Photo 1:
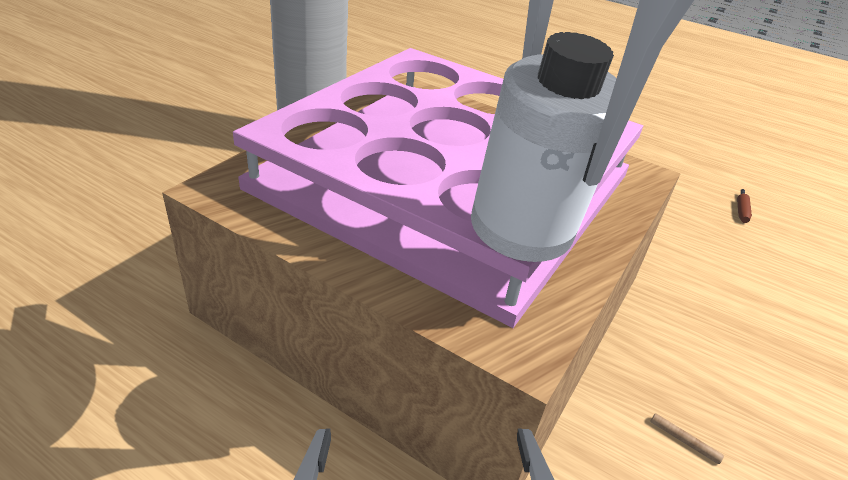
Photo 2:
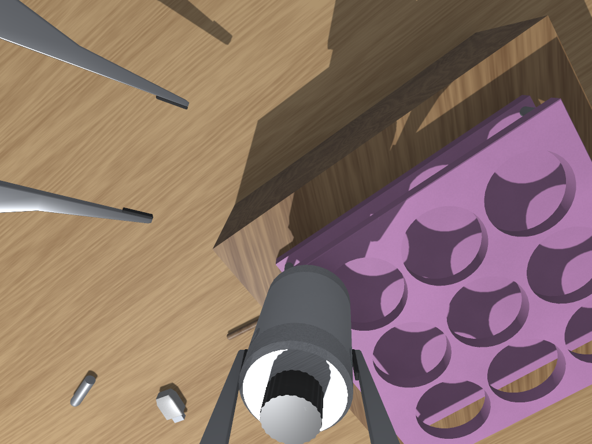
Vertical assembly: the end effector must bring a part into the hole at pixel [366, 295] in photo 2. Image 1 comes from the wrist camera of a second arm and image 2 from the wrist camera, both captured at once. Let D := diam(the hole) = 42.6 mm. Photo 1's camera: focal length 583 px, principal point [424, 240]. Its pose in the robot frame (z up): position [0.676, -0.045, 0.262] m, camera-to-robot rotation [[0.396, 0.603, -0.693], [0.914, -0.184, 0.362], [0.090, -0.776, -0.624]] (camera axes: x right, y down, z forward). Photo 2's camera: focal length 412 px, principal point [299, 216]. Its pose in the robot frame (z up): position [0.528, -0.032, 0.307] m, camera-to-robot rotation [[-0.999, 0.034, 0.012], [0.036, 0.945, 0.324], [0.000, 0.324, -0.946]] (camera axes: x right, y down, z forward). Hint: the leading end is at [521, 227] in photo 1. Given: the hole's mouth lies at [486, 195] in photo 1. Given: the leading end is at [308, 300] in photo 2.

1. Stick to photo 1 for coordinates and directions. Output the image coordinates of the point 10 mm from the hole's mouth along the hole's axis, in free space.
[489, 176]
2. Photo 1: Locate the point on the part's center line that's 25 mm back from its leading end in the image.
[537, 178]
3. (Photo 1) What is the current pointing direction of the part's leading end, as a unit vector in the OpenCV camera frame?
[-0.12, 0.71, 0.69]
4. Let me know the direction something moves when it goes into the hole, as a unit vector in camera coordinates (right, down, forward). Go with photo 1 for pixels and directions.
[-0.09, 0.78, 0.62]
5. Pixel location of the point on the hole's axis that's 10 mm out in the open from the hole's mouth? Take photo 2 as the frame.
[369, 305]
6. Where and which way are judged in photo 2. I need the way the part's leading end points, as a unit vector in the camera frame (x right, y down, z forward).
[0.10, -0.32, 0.94]
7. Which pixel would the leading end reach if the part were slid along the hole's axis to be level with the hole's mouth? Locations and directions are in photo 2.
[308, 295]
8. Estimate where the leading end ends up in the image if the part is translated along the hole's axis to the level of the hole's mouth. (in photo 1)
[519, 236]
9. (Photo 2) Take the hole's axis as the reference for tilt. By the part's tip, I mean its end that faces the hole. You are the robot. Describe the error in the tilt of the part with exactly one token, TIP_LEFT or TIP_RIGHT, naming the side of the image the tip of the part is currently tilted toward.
TIP_RIGHT
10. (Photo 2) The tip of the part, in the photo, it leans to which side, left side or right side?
right
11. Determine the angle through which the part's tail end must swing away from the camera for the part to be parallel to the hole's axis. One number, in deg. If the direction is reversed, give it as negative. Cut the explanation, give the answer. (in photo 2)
1
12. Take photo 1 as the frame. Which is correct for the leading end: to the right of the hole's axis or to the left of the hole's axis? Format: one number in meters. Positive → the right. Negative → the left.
0.0170
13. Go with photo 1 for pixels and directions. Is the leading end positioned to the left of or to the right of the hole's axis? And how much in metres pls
0.0170 m right
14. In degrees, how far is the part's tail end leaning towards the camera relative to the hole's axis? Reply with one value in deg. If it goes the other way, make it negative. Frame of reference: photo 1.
5
